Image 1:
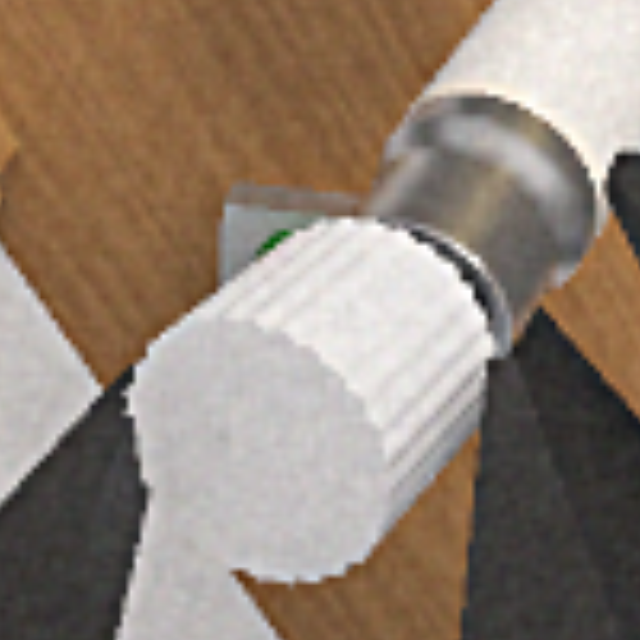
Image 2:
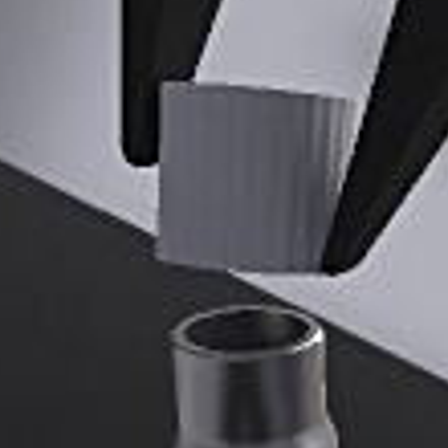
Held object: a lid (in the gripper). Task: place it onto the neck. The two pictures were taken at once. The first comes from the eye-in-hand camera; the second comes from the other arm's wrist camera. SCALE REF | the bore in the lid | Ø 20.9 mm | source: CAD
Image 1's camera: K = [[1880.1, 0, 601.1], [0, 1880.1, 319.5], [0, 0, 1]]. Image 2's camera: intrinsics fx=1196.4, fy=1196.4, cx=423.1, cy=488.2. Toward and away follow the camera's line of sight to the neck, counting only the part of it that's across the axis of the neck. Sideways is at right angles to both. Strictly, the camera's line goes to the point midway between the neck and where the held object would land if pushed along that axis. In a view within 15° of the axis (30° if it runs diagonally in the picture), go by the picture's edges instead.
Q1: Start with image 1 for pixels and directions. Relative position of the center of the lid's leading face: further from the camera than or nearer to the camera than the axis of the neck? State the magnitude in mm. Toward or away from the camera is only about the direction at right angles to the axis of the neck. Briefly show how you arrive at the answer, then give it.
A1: Image 1: leading end at (373, 343), neck at (412, 307)
Image 2: leading end at (252, 264), neck at (246, 329)
Let g be the gap along the axis, d the offset away from image 1's camera, and s the offset to the right in image 1
s ≈ -1.2 mm
In image 1 it looks 4.7 mm out along the axis: 0.73 g + 0.69 d = 4.7
In image 2 it looks 8.5 mm out along the axis: 0.94 g - 0.14 d - 0.3 s = 8.5
Solving: g = 8.4 mm, d = -2.0 mm
Final answer: nearer, 2.0 mm

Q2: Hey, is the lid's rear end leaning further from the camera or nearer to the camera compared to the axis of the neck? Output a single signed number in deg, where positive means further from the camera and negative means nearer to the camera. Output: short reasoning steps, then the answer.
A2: Leading end at (373, 343)
20 mm back along its center line: (265, 444)
If it were straight, that would be at (272, 489)
The difference has a component of 28.1 px nearer to the camera
At about 7.27 px/mm, that's 28.1 / 7.27 = 3.9 mm
Its rear end leans asin(3.9 / 20) = 11° that way, so its leading end points further from the camera
Final answer: -11

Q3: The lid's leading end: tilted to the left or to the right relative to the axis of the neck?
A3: right

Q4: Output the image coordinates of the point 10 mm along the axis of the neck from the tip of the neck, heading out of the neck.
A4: (368, 373)

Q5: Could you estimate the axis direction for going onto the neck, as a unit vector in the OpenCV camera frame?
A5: [0.34, -0.61, 0.72]

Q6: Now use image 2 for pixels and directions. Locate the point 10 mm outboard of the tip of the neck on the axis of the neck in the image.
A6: (241, 256)

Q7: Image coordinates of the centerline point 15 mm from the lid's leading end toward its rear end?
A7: (258, 147)

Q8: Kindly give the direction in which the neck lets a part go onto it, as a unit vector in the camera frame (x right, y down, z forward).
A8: [0.00, 0.89, 0.46]

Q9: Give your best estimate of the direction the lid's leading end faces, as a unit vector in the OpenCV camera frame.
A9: [-0.09, 0.96, 0.26]

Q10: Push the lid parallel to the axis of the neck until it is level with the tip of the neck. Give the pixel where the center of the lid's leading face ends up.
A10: (256, 324)

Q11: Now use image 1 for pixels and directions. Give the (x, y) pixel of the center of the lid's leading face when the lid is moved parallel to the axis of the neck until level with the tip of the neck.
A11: (410, 288)

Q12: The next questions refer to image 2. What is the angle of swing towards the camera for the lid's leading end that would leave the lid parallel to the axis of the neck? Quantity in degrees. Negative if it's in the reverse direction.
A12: -11

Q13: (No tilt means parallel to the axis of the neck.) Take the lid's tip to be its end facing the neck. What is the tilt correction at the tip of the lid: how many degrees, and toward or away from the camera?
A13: 11° away from the camera

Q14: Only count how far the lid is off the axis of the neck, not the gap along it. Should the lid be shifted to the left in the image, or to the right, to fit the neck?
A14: It should be shifted to the left.
